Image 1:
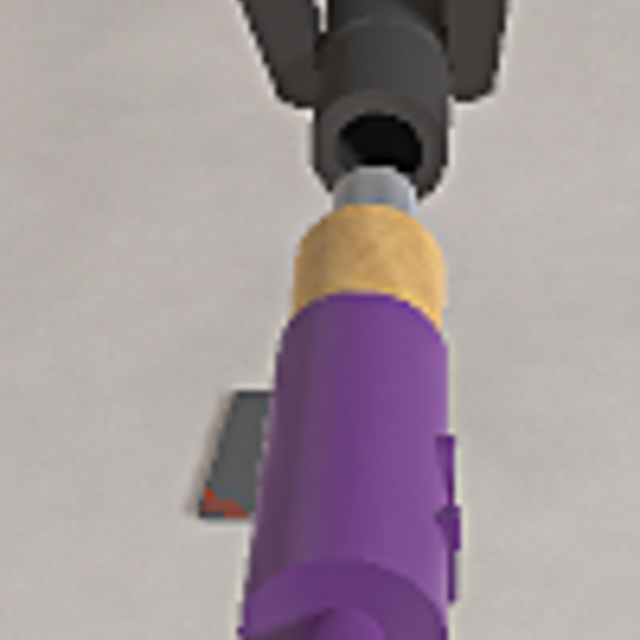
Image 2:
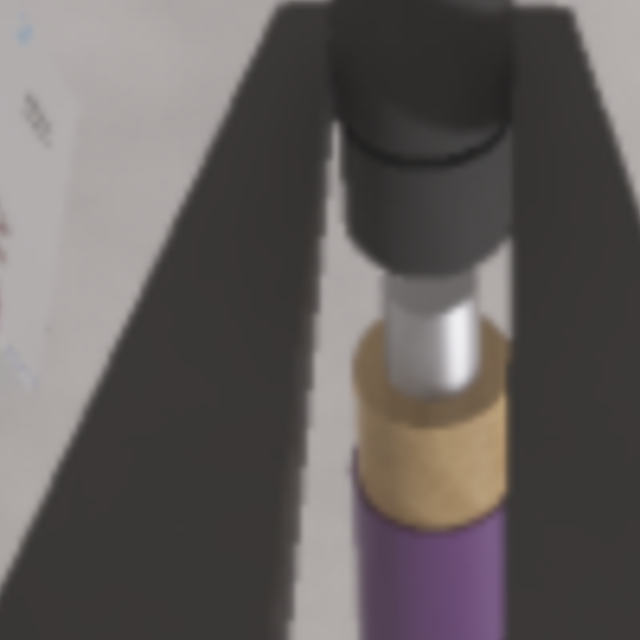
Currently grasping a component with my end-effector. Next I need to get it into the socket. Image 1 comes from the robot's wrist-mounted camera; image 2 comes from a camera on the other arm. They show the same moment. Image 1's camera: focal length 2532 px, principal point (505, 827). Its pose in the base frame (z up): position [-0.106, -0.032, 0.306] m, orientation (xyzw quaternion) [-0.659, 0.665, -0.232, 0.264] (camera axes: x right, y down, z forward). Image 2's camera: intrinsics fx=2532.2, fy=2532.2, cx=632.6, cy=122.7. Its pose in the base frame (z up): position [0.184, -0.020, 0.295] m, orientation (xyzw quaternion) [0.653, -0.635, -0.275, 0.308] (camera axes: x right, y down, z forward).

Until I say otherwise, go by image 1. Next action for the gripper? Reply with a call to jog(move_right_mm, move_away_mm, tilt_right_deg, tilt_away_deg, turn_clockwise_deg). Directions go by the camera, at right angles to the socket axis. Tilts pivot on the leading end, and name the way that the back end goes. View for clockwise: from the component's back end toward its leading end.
jog(0.0, -0.1, 0, 0, 0)
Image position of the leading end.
(374, 200)
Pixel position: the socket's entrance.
(378, 152)
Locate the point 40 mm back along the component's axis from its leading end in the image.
(349, 549)
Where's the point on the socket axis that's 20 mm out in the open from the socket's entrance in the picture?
(366, 305)
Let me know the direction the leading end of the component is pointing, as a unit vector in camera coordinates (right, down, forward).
[0.01, -0.73, 0.68]
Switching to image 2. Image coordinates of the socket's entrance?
(428, 213)
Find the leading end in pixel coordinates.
(430, 279)
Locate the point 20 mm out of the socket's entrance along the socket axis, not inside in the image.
(433, 407)
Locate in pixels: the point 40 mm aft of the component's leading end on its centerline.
(440, 617)
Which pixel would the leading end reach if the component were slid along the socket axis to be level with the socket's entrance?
(428, 213)
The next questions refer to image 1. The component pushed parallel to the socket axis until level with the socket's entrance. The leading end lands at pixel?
(378, 153)
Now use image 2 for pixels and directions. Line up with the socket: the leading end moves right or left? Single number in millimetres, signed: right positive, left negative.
0.0
